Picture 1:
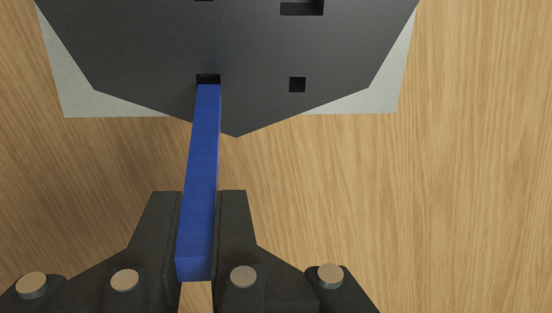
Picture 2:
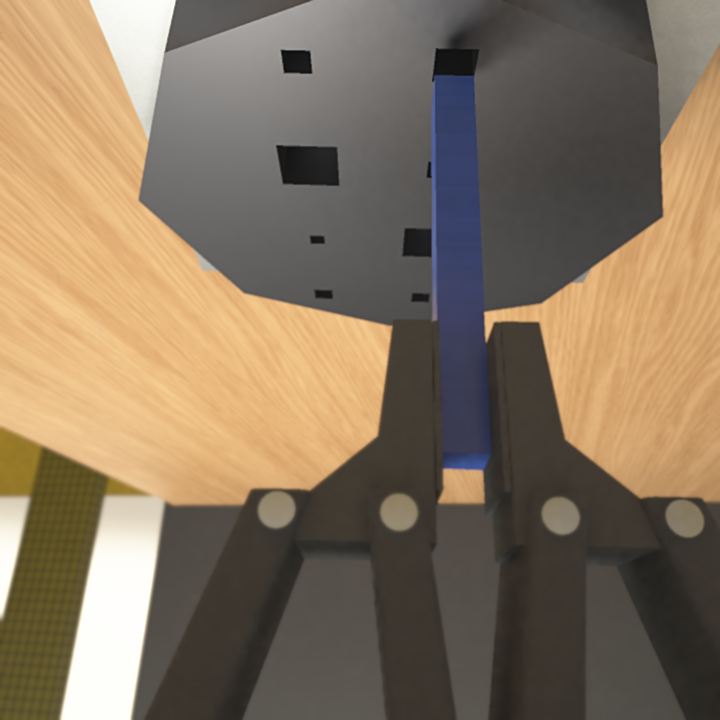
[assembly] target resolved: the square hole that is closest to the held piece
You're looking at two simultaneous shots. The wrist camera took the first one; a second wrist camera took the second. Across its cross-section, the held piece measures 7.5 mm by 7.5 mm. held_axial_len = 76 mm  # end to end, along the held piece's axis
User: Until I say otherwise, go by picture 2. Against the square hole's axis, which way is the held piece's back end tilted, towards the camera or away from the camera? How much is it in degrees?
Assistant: towards, 3 degrees
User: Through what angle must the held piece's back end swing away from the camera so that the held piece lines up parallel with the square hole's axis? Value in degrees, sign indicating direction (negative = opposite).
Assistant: 3
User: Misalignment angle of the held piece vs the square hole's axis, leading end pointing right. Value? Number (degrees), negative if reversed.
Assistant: 0
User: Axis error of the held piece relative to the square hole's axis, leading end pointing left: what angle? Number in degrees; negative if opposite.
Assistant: 0
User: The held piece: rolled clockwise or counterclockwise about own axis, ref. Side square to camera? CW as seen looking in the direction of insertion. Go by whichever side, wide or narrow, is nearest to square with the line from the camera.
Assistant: clockwise
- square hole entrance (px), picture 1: (208, 85)
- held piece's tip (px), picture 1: (209, 94)
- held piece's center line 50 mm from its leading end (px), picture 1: (201, 187)
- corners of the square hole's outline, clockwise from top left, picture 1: (195, 74), (220, 73), (221, 96), (197, 96)
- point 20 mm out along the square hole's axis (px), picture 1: (206, 110)
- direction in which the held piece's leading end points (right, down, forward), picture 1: [-0.09, -0.58, 0.81]
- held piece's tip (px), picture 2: (452, 91)
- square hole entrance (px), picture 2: (454, 66)
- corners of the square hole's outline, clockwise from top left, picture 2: (435, 48), (479, 49), (473, 83), (431, 82)
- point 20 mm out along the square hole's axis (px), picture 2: (456, 144)
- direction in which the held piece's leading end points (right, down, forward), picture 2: [0.04, -0.89, 0.45]
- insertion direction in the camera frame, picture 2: [0.04, -0.91, 0.40]
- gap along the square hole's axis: 7.0 mm
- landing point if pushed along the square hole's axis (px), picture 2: (451, 64)
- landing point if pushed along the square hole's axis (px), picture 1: (210, 86)
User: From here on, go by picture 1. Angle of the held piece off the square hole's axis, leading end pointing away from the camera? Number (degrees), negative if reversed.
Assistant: -3
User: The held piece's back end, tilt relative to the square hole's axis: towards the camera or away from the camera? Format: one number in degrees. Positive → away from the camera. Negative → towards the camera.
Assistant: 3
